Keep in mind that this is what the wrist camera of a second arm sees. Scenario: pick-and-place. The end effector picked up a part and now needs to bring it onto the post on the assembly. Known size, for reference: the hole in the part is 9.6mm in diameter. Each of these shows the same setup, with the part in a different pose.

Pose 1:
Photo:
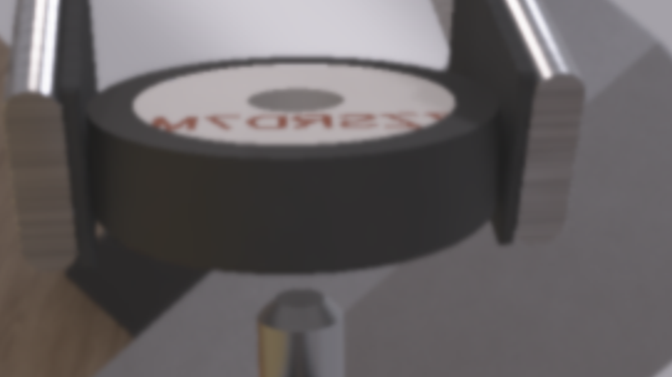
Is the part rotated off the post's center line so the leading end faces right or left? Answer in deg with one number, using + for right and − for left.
0.0
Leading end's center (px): (297, 205)

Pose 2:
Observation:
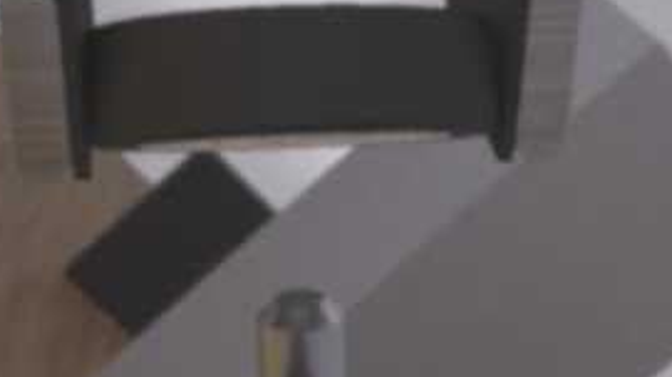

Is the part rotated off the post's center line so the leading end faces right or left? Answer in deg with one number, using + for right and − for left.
+1.5
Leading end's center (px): (296, 142)

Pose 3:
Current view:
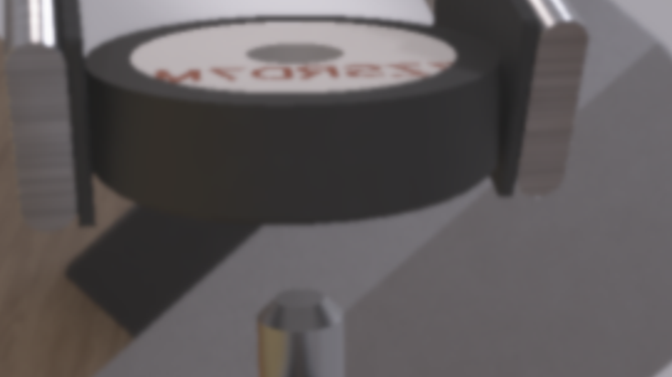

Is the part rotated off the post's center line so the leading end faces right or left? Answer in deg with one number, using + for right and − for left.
0.0
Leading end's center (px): (297, 161)

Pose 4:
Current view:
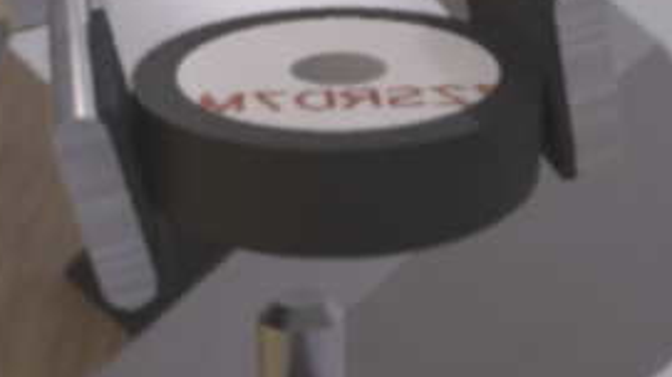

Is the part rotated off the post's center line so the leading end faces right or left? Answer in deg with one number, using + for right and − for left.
+0.7
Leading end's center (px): (341, 171)

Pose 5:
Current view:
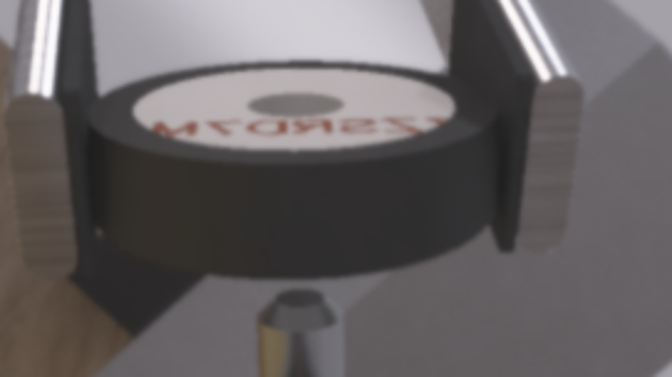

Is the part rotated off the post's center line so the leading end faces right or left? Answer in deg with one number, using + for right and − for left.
+0.1
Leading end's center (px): (298, 210)

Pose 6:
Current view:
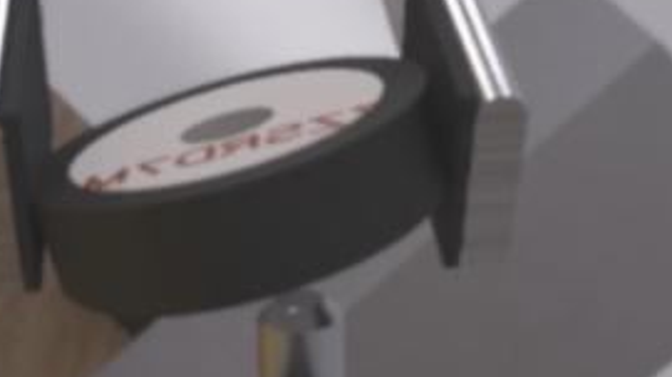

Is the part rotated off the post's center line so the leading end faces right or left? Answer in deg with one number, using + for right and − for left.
+14.4
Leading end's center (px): (258, 227)

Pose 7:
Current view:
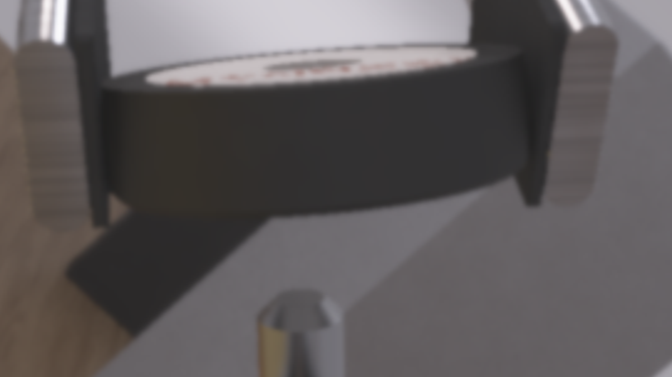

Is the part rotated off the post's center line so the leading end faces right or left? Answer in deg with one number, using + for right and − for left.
+4.0
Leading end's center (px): (322, 177)

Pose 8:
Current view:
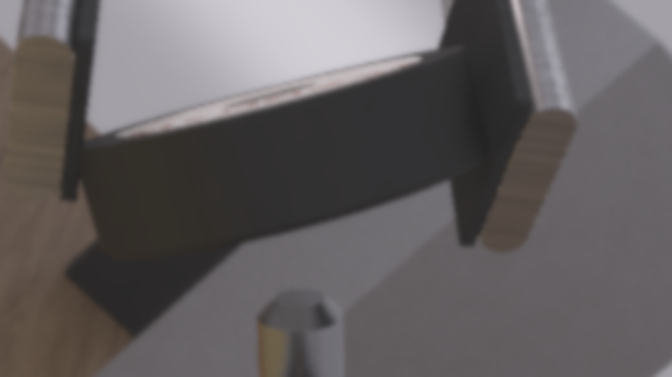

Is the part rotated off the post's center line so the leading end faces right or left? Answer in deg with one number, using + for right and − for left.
+13.7
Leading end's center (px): (298, 201)
